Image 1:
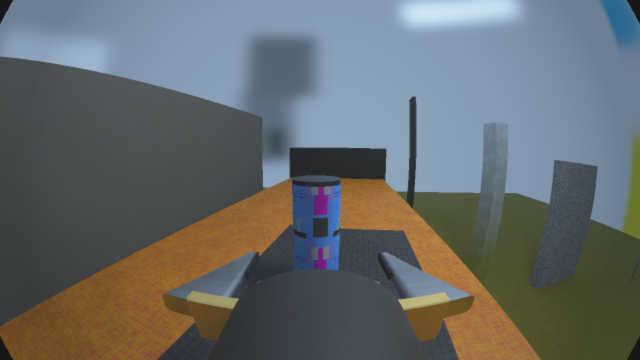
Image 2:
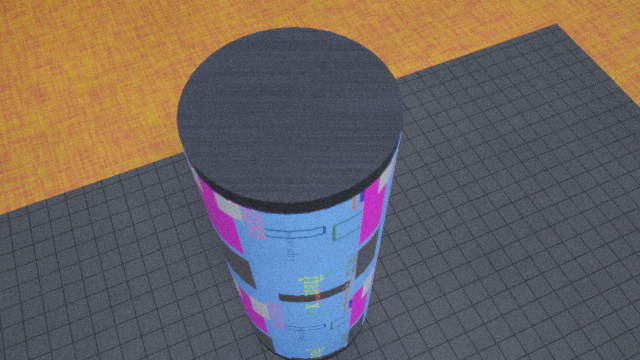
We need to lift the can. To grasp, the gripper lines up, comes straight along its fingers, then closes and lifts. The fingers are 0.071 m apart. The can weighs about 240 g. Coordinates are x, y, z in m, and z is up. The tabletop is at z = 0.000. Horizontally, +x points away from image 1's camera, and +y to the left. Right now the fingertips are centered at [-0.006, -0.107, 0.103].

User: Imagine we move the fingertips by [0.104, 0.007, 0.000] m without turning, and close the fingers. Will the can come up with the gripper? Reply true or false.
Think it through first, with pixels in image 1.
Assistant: Open fingertips: [278, 209] and [346, 210]
Their height above the table: 0.103 m
Way in: clear.
The fingers overlap it by 0.009 m from their tips.
They meet a corner or a slope.
That's too steep for friction to hold.
Answer: false
